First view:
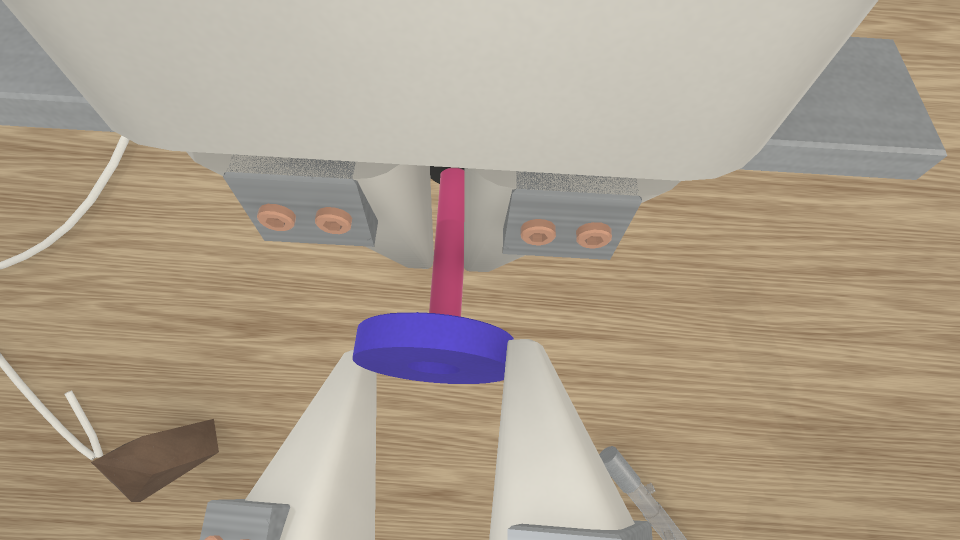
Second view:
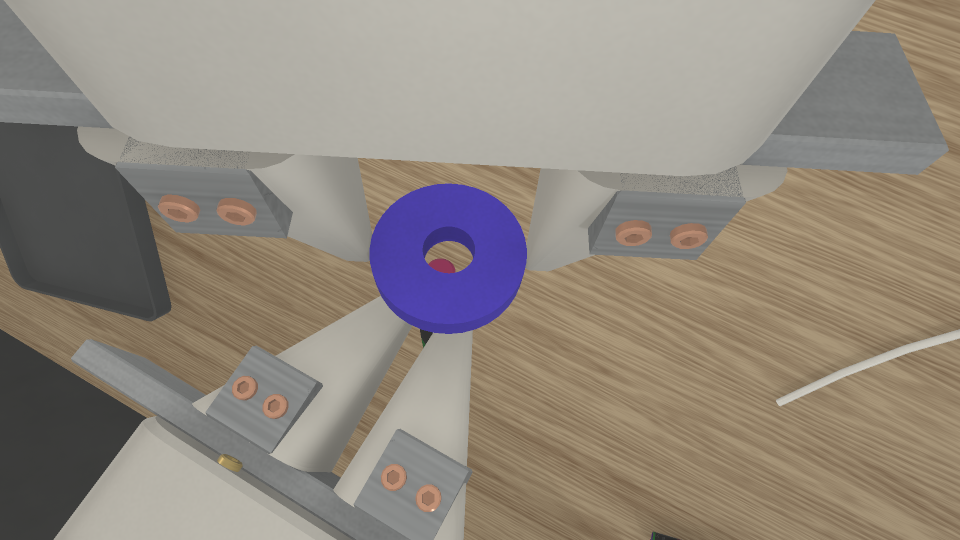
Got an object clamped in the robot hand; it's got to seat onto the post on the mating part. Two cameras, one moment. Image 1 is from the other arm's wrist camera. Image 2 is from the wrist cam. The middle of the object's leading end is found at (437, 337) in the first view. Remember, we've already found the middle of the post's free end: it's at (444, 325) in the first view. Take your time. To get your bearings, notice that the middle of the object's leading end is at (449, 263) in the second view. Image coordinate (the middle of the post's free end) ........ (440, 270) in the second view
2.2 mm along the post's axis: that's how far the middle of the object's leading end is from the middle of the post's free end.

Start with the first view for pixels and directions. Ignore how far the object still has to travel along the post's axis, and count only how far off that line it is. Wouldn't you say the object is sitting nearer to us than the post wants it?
No
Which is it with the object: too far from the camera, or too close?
Too far from the camera, 1.8 mm.
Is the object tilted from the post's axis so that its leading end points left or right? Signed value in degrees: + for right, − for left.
1.8
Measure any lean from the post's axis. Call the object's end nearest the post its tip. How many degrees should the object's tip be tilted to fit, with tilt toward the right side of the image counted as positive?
-1.8°
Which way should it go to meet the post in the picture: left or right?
Right
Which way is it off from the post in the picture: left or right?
Left
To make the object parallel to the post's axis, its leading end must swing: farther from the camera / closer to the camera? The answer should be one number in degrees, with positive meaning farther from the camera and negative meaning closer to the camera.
-1.4
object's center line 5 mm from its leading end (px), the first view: (434, 359)
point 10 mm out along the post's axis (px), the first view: (440, 371)
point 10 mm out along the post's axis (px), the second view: (438, 249)
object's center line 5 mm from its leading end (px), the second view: (449, 253)
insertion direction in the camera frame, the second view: [-0.04, 0.45, 0.89]
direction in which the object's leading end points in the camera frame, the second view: [-0.06, 0.42, 0.91]
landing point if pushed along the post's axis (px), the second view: (449, 267)
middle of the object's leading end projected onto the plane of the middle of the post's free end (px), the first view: (437, 327)
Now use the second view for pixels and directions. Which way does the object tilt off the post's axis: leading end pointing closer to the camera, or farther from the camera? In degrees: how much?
2.1° farther
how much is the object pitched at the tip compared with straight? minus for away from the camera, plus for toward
-2.1°
